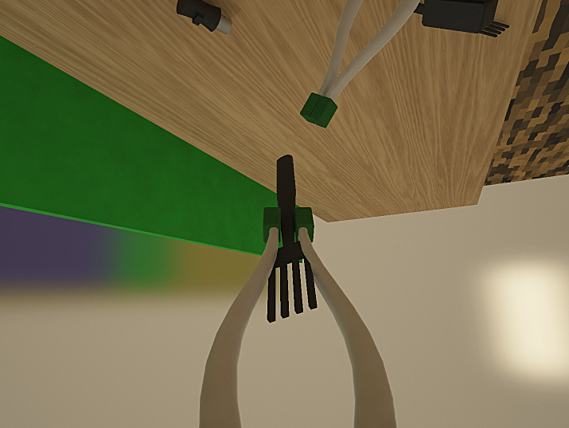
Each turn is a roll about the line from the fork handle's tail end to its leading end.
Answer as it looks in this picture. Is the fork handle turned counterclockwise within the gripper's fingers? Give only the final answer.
Yes
